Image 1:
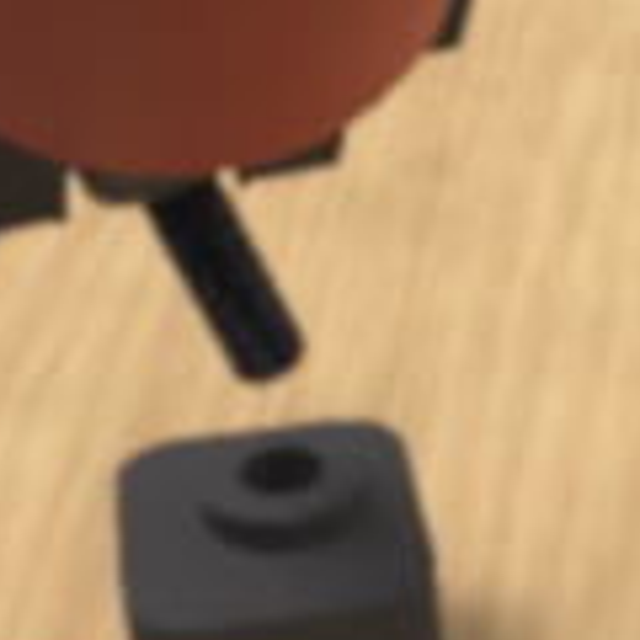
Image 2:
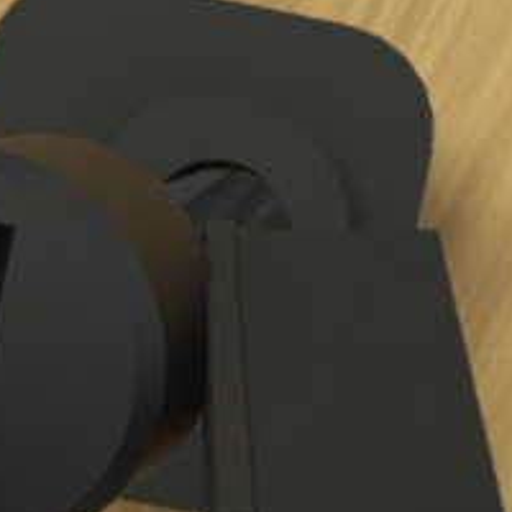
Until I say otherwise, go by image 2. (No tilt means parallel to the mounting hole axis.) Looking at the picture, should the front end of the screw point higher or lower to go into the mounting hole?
lower
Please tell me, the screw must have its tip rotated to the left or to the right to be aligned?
To the left.
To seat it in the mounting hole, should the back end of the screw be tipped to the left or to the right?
right
